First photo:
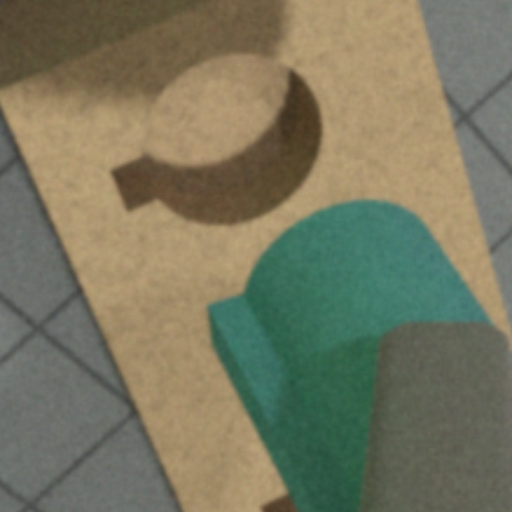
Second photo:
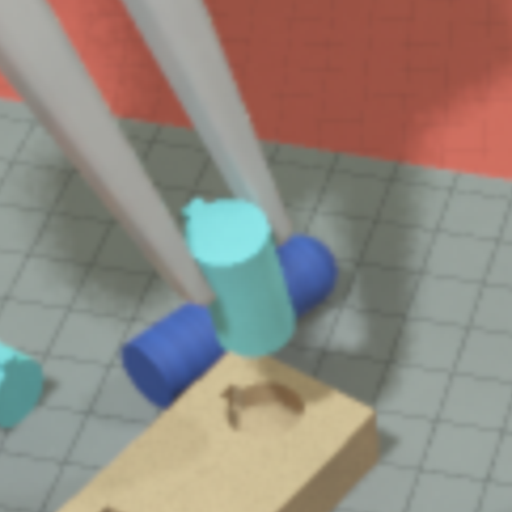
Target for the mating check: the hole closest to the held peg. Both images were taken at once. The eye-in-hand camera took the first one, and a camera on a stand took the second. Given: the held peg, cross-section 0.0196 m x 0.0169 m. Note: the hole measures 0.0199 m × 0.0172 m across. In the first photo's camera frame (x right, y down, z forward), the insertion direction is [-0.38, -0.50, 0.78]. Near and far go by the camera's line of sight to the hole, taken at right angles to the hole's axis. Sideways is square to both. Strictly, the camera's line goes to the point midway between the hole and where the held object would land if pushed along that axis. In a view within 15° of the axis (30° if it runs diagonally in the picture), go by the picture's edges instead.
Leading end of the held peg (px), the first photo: (340, 285)
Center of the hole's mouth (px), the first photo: (233, 141)
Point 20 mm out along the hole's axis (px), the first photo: (302, 245)
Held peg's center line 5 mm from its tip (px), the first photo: (364, 324)
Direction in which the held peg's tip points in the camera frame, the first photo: [-0.41, -0.62, 0.67]
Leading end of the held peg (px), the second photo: (255, 325)
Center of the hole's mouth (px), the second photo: (264, 410)
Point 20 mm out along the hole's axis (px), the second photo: (256, 346)
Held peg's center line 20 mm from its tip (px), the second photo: (236, 265)
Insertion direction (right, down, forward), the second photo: [-0.05, 0.62, 0.78]
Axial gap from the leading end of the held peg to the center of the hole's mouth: 27.0 mm
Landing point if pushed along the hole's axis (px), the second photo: (266, 412)
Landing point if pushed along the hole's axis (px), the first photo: (242, 141)
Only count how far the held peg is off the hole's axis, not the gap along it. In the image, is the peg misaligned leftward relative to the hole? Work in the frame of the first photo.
No
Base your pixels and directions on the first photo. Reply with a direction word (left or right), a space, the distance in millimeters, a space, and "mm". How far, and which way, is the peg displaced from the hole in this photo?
right 0.7 mm
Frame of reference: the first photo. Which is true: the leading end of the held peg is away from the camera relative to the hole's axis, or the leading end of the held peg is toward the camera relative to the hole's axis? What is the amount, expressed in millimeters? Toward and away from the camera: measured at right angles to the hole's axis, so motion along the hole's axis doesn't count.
0.5 mm away
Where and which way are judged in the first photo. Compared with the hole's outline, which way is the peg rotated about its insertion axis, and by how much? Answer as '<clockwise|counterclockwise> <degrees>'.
clockwise 11
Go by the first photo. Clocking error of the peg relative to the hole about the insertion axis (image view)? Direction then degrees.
CW 11 deg
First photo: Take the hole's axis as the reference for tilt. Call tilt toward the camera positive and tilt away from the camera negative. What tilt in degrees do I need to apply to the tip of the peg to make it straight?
-9°
